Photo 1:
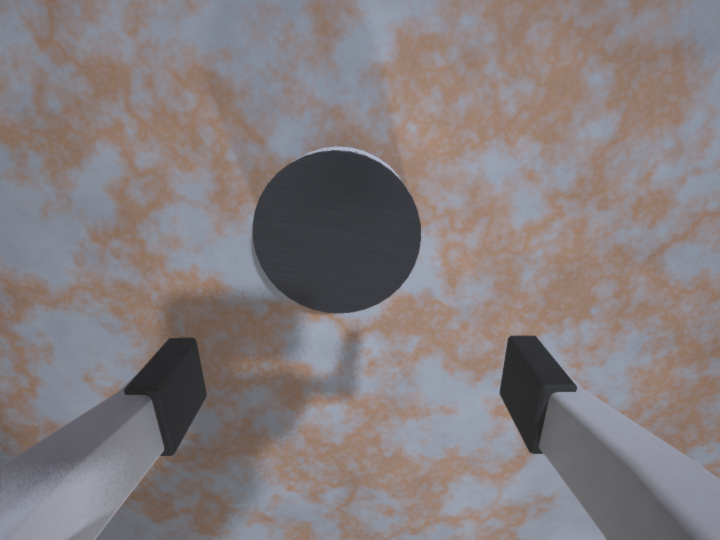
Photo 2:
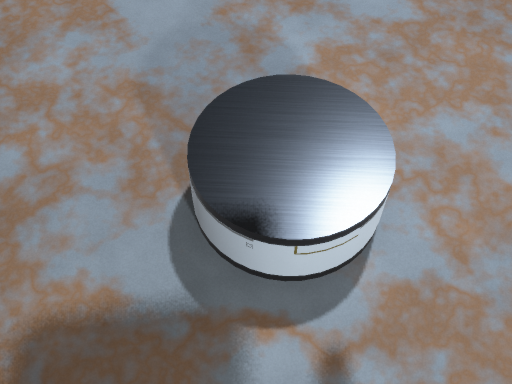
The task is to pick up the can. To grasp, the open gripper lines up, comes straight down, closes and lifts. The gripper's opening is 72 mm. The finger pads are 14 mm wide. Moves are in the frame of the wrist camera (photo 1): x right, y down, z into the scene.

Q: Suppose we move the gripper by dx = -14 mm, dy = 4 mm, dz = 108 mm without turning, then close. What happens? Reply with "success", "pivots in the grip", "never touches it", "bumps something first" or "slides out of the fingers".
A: never touches it

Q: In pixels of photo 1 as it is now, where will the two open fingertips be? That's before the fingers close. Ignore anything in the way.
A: (260, 322) and (397, 321)

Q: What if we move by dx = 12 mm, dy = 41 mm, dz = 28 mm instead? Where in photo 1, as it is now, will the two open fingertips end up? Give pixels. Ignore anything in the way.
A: (277, 475) and (507, 473)

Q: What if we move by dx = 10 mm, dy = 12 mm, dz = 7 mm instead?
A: (251, 405) and (529, 403)

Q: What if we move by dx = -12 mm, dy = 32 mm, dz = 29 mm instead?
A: (202, 444) and (430, 443)

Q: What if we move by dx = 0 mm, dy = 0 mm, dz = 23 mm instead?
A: (234, 348) and (473, 346)

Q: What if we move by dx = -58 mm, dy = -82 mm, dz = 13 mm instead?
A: (12, 57) and (274, 54)

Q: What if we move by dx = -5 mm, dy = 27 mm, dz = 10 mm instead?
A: (198, 459) and (468, 458)

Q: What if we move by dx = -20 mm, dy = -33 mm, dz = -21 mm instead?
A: (44, 216) and (436, 213)
